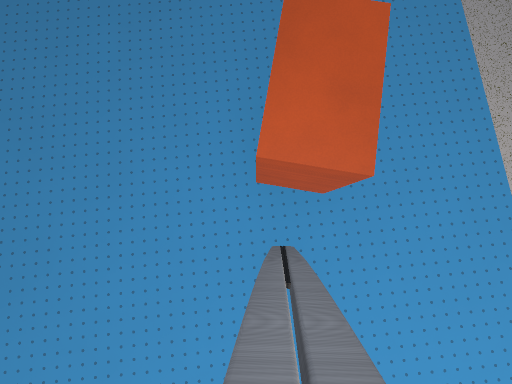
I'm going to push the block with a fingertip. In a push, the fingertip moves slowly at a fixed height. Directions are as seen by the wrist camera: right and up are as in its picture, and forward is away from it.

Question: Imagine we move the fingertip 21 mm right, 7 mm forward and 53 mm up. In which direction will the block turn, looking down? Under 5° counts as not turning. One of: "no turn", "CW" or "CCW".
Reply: CCW

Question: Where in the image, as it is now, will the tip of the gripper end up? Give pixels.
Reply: [309, 173]

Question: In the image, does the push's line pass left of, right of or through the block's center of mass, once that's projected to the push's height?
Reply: Right of it
